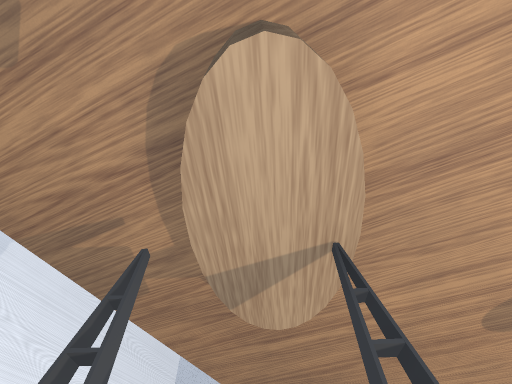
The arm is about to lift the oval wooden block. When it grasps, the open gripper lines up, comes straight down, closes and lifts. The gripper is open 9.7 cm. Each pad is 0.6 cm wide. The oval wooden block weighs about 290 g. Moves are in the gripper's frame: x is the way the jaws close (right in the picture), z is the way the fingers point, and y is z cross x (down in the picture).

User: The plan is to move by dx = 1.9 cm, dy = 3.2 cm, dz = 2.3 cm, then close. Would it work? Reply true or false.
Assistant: true

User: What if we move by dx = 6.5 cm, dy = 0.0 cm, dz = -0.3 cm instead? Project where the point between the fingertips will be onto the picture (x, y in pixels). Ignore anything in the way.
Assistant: (365, 250)

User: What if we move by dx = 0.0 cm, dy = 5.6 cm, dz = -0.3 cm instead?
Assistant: (245, 311)

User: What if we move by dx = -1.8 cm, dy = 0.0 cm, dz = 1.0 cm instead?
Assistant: (208, 235)

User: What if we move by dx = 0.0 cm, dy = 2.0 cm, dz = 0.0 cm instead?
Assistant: (242, 273)
